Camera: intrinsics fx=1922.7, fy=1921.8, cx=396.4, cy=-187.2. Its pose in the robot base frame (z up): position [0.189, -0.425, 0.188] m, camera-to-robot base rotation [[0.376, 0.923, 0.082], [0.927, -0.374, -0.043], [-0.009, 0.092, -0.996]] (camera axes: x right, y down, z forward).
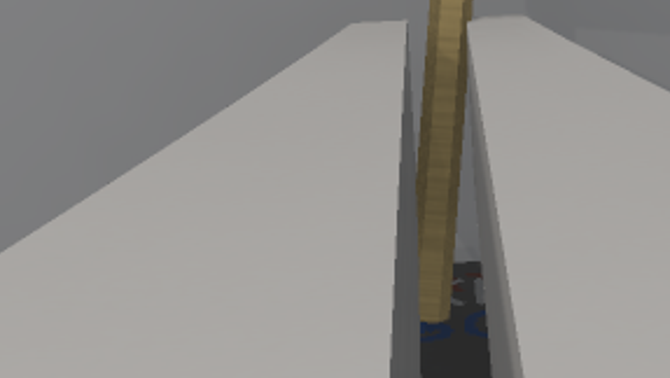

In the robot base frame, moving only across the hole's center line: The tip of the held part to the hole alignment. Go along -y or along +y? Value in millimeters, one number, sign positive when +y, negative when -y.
-1.4
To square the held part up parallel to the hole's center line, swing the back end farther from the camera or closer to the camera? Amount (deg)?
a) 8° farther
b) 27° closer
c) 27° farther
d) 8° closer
d
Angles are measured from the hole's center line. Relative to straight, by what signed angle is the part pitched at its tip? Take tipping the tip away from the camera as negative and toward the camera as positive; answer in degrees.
+8°
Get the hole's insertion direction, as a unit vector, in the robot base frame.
[0.95, -0.32, 0.00]
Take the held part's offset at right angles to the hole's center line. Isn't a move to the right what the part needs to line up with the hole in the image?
No
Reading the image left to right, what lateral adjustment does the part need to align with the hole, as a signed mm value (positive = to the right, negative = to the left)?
-1.5 mm
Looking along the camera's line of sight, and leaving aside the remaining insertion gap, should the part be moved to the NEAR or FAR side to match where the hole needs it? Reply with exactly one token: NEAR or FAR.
NEAR
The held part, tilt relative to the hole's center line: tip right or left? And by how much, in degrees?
Left, 8°
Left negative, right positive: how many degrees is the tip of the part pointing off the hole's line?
-8°
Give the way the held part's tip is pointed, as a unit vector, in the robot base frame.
[0.89, -0.44, 0.14]
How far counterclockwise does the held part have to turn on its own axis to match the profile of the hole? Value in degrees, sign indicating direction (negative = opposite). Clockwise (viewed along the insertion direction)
0
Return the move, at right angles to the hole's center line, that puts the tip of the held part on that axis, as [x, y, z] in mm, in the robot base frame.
[-0.5, -1.4, 1.2]
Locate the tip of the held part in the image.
(427, 319)
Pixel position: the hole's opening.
(410, 329)
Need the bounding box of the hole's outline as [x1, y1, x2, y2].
[385, 321, 435, 338]
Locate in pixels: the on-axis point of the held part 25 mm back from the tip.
(448, 36)
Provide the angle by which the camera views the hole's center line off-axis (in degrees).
70°
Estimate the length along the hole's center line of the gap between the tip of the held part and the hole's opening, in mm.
0.5 mm
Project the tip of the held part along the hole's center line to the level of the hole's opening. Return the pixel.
(427, 324)
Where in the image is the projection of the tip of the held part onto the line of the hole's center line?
(410, 324)
